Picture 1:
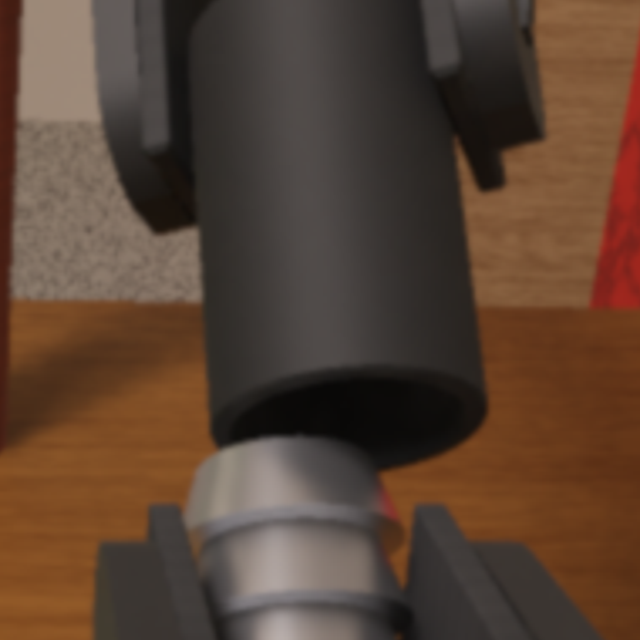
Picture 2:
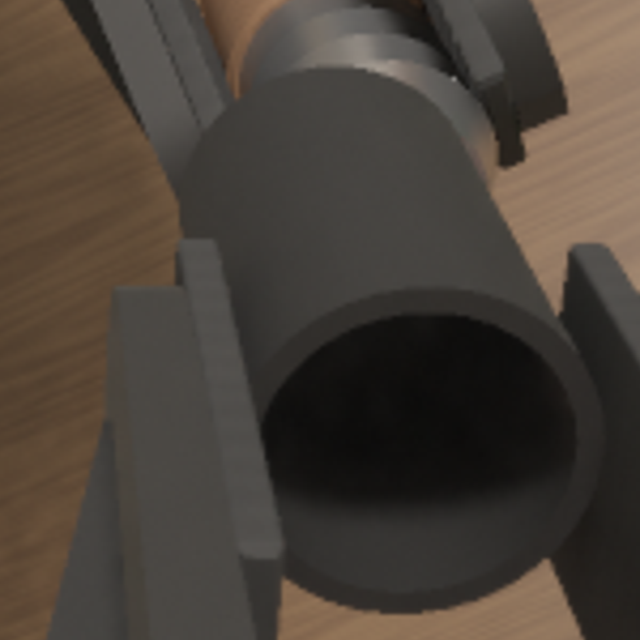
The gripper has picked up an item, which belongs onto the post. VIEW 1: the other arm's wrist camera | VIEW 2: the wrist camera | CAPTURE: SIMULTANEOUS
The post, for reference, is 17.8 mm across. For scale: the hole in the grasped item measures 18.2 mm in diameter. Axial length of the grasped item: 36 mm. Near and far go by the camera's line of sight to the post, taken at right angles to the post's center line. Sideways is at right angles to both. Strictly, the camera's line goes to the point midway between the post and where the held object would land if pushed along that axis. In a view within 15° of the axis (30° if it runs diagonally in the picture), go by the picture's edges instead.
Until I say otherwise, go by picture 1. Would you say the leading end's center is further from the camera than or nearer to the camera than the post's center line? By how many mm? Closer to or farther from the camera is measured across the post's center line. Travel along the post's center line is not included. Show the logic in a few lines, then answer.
Picture 1: leading end at (347, 427), post at (283, 472)
Picture 2: leading end at (325, 204), post at (394, 202)
Let g be the gap along the axis, d the offset away from picture 1's camera, and s the offset to the right in picture 1
s ≈ 5.2 mm
In picture 1 it looks 3.1 mm out along the axis: 0.93 g - 0.37 d + 0.01 s = 3.1
In picture 2 it looks -1.9 mm out along the axis: 0.43 g + 0.88 d - 0.19 s = -1.9
Solving: g = 2.4 mm, d = -2.2 mm
Final answer: 2.2 mm nearer
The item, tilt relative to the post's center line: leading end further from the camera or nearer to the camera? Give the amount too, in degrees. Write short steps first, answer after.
Leading end at (347, 427)
30 mm back along its center line: (317, 104)
If it were straight, that would be at (317, 104)
The difference has a component of 0.0 px further from the camera
At about 6.81 px/mm, that's 0.0 / 6.81 = 0.0 mm
Its back end leans asin(0.0 / 30) = 0° that way
Final answer: 0°
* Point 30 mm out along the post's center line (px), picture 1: (259, 149)
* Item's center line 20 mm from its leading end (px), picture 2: (369, 327)
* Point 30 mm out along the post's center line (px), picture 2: (479, 397)
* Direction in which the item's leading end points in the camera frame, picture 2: [-0.01, -0.43, 0.90]
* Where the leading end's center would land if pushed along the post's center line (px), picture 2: (320, 191)
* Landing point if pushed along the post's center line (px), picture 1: (349, 456)
